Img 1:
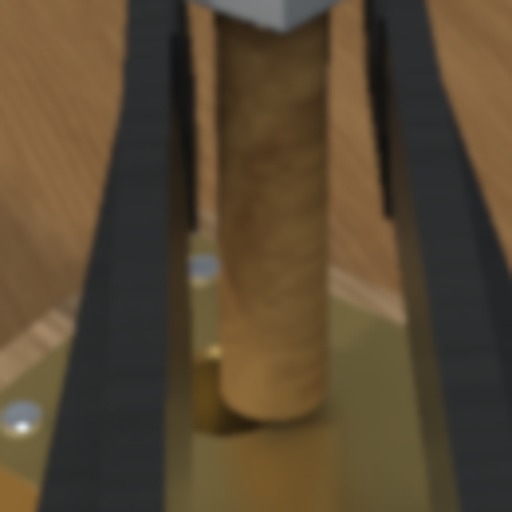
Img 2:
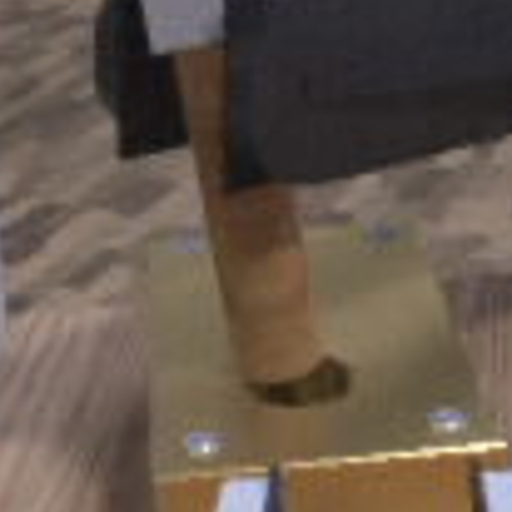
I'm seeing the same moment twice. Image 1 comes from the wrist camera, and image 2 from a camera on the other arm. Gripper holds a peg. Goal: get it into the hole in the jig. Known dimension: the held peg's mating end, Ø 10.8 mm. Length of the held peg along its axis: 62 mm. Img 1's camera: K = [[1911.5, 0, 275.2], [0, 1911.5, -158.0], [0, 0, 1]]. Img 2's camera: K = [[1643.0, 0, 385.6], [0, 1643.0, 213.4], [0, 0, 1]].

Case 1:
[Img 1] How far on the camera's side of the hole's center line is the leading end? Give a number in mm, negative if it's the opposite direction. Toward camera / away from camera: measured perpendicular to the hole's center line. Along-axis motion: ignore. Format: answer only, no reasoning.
1.1
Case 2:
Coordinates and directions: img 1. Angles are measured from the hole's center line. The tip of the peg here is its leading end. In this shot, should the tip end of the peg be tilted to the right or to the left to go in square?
It should be tilted to the right.
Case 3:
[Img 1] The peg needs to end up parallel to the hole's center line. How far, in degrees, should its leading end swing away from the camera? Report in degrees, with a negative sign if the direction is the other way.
5
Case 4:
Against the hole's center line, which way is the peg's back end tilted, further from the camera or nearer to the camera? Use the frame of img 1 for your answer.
Further
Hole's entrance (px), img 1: (229, 389)
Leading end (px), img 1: (274, 386)
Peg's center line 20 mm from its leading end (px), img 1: (273, 210)
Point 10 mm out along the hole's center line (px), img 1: (221, 309)
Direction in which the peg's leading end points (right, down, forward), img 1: [0.01, 0.94, 0.34]
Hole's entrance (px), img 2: (301, 379)
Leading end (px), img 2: (279, 360)
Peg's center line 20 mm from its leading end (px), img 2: (251, 212)
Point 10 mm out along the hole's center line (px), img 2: (296, 304)
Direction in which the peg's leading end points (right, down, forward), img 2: [0.14, 0.90, 0.41]
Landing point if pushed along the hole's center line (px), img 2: (279, 365)
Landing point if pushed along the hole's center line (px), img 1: (274, 392)
